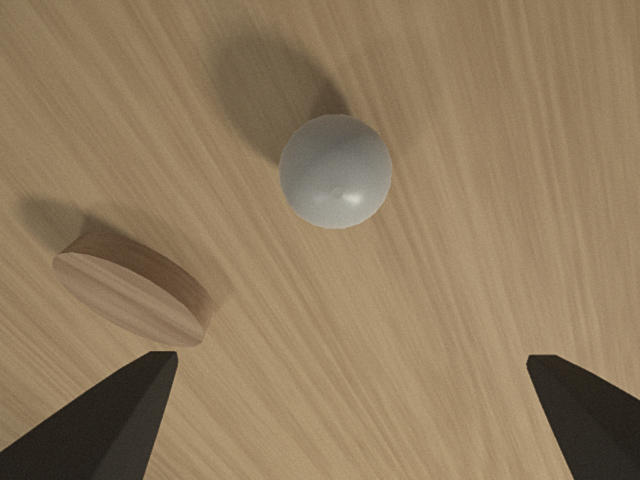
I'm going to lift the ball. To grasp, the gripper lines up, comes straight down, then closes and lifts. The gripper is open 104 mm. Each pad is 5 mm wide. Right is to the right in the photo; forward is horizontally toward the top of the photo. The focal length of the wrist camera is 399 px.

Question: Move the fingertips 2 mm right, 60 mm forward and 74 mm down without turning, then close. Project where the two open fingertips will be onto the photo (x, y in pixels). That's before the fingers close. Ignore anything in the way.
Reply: (218, 105) and (483, 107)

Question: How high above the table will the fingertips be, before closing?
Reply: 28 mm

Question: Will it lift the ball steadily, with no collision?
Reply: No.

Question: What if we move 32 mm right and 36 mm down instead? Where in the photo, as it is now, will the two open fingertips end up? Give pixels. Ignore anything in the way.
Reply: (292, 287) and (569, 290)

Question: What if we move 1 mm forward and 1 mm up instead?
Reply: (175, 357) and (530, 361)

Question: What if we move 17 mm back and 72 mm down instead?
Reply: (231, 274) and (450, 276)

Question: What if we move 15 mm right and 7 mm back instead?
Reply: (229, 372) and (570, 375)
